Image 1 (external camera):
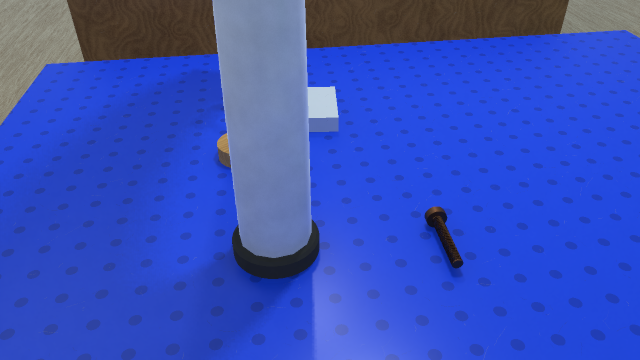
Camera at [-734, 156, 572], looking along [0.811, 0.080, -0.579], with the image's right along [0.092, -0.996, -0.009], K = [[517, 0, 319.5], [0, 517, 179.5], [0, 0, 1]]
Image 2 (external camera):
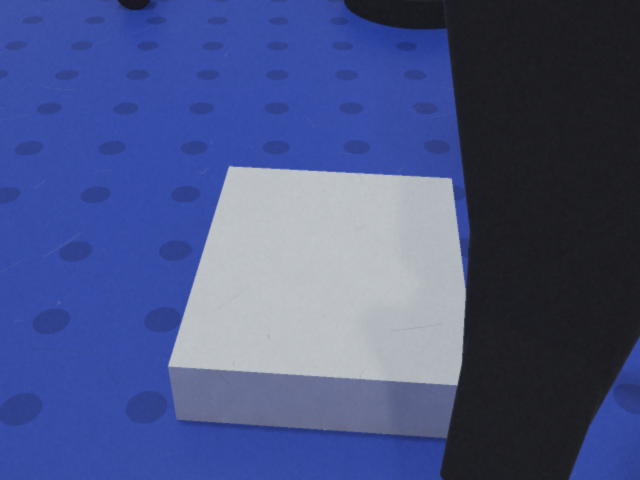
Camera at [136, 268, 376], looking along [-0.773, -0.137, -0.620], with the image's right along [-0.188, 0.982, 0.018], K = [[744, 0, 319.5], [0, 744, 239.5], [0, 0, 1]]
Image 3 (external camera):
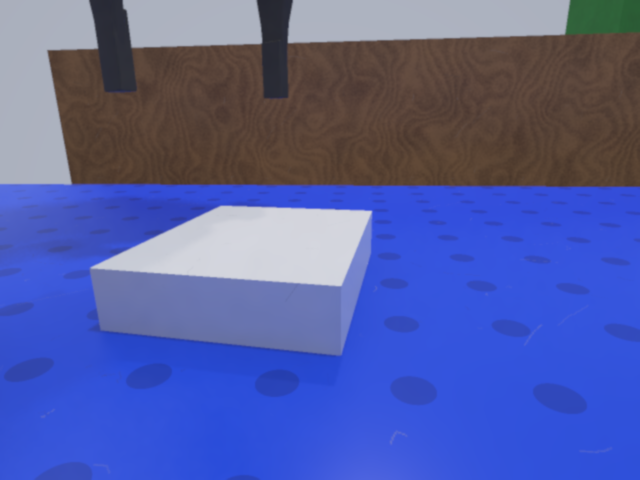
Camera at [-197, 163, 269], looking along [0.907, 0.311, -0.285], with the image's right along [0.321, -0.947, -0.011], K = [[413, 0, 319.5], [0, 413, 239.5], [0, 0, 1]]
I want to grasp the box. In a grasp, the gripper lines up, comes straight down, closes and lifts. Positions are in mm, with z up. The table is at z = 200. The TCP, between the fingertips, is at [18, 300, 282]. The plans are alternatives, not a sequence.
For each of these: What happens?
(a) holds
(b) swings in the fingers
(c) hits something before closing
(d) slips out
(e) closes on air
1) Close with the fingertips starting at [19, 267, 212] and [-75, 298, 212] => d
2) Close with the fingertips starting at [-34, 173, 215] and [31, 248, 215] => d
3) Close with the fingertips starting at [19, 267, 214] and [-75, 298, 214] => d
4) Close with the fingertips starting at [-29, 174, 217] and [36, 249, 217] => d
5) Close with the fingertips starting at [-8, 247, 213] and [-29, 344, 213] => c
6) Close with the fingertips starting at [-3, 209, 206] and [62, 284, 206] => c
